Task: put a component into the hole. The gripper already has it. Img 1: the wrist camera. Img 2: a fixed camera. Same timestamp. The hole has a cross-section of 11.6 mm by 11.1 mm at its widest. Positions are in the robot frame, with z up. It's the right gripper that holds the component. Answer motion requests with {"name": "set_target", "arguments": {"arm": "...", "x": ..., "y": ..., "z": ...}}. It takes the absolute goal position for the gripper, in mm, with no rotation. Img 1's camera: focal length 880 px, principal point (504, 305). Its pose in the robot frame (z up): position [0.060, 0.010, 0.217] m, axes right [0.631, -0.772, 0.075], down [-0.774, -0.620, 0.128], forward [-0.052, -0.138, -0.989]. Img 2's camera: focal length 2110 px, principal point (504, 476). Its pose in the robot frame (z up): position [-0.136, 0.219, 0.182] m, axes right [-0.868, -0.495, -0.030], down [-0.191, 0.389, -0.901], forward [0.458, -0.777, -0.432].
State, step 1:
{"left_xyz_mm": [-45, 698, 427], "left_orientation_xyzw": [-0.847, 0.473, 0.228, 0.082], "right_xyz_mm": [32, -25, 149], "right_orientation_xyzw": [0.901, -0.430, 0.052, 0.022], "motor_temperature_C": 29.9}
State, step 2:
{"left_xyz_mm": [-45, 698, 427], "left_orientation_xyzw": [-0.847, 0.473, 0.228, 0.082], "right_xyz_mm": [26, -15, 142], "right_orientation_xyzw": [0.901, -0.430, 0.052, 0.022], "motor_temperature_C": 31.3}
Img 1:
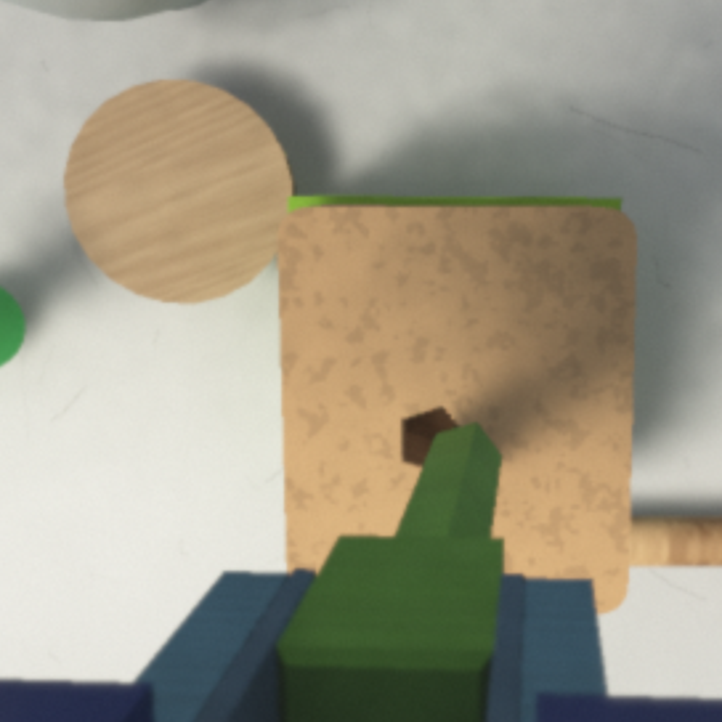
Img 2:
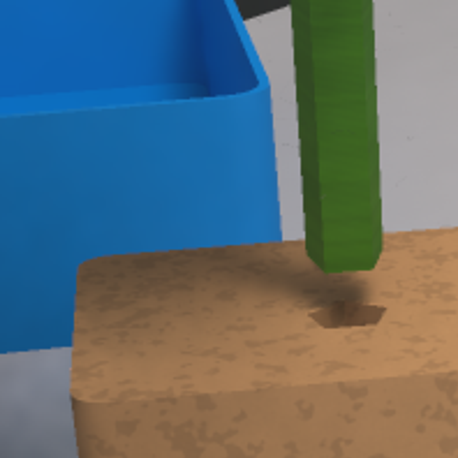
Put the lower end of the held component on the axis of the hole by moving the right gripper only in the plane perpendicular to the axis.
{"name": "set_target", "arguments": {"arm": "right", "x": 23, "y": -10, "z": 142}}
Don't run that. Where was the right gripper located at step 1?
[32, -25, 149]
